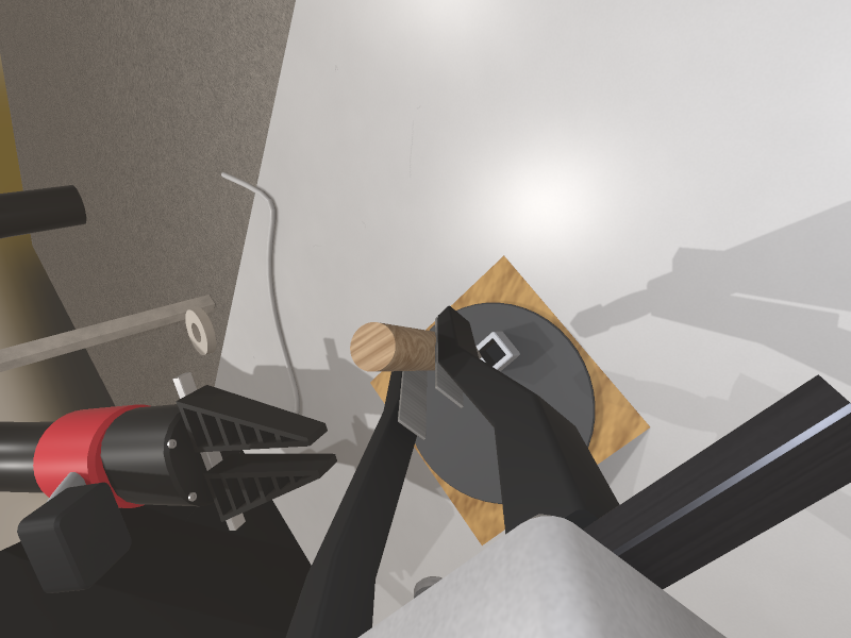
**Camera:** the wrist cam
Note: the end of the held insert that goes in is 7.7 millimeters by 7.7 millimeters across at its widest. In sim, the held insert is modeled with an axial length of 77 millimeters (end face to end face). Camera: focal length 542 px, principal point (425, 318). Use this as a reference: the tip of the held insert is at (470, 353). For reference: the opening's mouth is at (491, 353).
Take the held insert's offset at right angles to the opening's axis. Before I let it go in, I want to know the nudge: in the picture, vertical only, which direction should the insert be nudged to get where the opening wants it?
Down
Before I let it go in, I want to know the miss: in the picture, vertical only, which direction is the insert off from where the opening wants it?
Up
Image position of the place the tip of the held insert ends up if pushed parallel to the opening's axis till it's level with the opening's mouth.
(482, 351)
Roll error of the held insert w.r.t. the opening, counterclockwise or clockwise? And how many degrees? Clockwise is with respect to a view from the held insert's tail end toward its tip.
Clockwise, 9.3°
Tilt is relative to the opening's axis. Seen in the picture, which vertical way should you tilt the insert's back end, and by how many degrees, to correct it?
Down, 3.7°
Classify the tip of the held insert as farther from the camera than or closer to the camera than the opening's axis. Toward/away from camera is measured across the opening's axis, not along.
Farther
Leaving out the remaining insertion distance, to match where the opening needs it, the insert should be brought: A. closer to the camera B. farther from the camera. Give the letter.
A
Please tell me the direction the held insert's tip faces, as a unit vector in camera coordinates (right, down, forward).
[0.37, 0.08, 0.92]
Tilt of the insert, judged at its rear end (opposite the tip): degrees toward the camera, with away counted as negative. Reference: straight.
6.0°
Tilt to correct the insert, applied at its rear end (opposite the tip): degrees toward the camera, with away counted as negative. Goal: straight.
-6.0°
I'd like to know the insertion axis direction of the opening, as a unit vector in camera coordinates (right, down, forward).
[0.46, 0.00, 0.89]
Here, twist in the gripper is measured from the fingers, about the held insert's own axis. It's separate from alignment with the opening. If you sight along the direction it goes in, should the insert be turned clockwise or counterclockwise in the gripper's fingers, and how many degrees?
Counterclockwise, 9.3 degrees
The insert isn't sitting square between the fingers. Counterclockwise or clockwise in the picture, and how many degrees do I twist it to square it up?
Counterclockwise, 9.3°
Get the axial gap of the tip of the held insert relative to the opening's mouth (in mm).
12.9 mm
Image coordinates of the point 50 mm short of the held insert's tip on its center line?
(417, 349)
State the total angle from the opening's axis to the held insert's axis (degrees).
7.0°
